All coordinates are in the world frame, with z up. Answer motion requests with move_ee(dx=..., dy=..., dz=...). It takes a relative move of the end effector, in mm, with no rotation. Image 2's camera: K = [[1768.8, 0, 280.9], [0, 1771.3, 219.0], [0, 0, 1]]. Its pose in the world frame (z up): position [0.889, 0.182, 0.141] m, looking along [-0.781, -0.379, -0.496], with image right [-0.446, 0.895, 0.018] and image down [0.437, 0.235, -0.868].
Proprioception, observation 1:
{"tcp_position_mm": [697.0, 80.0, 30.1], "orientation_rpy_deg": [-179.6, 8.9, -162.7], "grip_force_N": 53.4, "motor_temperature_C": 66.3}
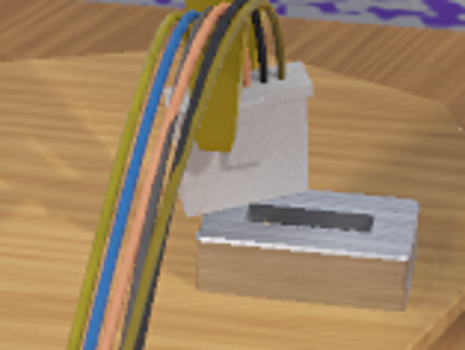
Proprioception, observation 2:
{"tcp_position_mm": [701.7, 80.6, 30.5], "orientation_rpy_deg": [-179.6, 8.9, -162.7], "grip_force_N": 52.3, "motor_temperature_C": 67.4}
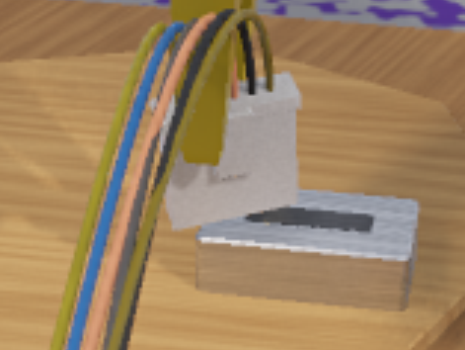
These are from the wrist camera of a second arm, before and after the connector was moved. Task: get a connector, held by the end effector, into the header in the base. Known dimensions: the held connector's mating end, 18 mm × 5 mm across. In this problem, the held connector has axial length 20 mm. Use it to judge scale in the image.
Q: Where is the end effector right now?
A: [701.7, 80.6, 30.5]

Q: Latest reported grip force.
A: 52.3 N
